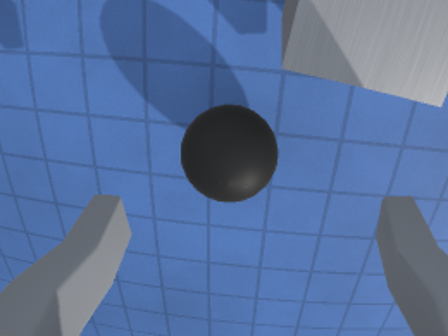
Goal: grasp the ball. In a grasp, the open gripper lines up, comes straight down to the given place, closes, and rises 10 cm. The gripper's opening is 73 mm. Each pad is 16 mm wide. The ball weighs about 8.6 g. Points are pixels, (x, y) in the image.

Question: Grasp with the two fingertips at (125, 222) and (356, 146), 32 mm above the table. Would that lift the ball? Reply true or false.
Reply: false
